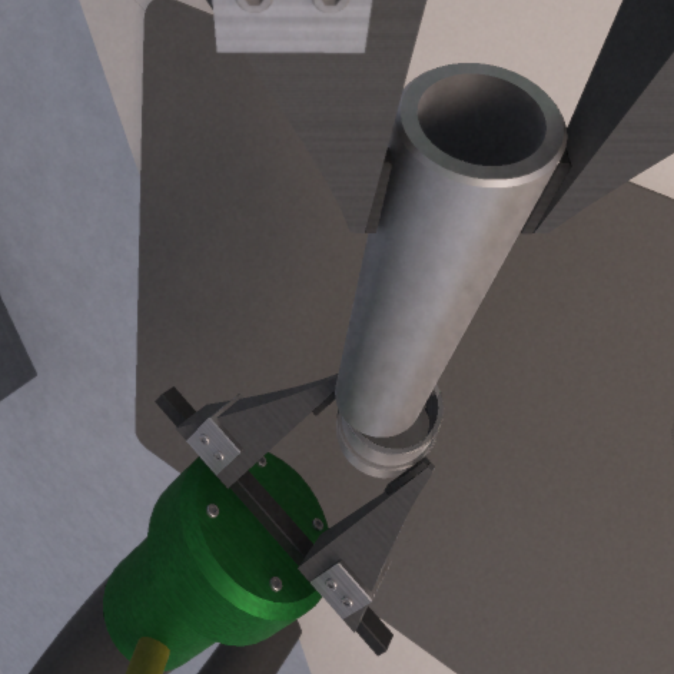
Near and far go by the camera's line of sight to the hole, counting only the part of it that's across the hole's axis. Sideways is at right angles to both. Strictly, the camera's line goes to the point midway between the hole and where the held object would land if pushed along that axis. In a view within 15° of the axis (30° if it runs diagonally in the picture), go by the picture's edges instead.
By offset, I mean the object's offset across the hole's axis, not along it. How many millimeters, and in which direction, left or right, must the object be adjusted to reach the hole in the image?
5.2 mm, right
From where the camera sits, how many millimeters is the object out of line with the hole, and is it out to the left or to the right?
5.2 mm, to the left
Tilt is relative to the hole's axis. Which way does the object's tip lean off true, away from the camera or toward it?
Toward
